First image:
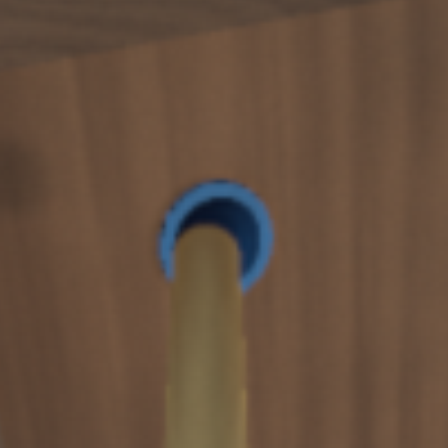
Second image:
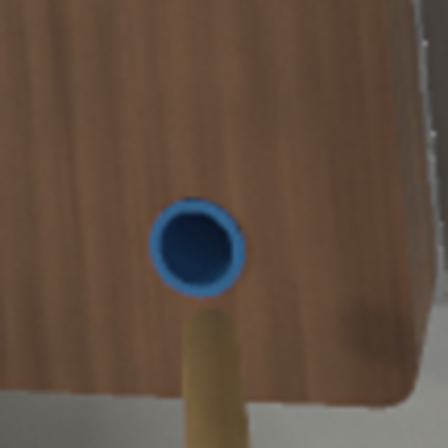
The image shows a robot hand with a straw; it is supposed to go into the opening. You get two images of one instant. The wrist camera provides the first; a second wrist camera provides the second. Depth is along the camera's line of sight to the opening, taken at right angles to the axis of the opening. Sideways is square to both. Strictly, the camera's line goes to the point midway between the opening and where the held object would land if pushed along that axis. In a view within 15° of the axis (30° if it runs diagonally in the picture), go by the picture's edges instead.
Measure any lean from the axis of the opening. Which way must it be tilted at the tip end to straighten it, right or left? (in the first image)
left
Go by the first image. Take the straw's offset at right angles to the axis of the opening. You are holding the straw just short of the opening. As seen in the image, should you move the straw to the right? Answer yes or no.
Yes
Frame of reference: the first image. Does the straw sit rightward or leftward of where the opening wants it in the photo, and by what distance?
Leftward, 7 mm
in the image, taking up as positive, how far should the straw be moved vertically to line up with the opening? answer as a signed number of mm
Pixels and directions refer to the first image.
-5 mm
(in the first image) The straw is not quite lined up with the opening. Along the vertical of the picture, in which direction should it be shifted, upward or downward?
Downward
